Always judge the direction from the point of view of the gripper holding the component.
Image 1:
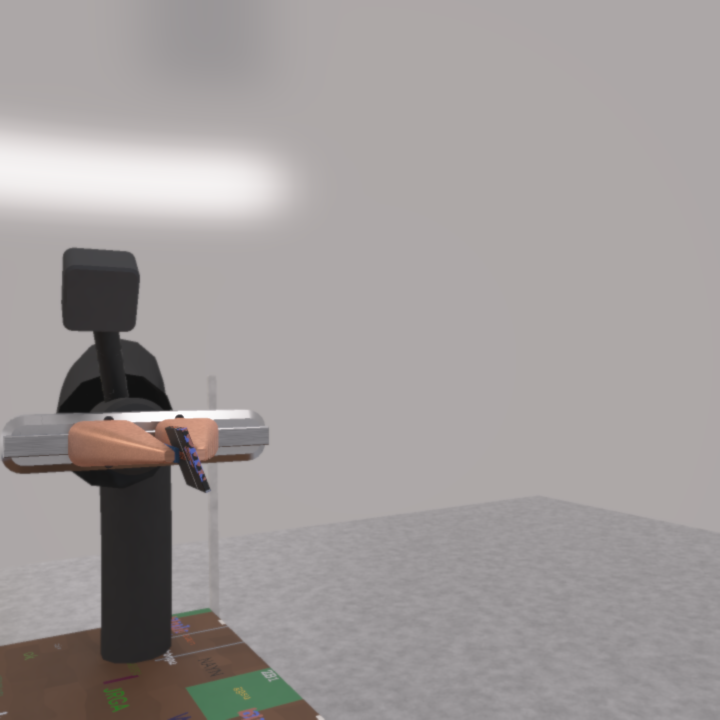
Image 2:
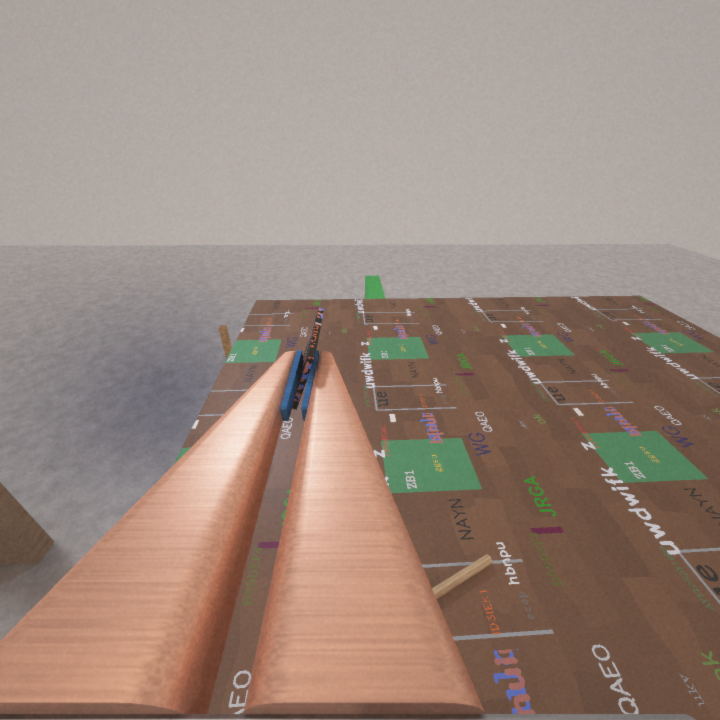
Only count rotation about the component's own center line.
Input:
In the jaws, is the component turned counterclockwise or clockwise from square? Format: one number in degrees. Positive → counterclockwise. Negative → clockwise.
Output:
-20
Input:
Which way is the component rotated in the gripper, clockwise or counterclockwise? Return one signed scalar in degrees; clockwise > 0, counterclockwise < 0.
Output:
20
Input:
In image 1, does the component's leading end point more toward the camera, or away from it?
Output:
toward
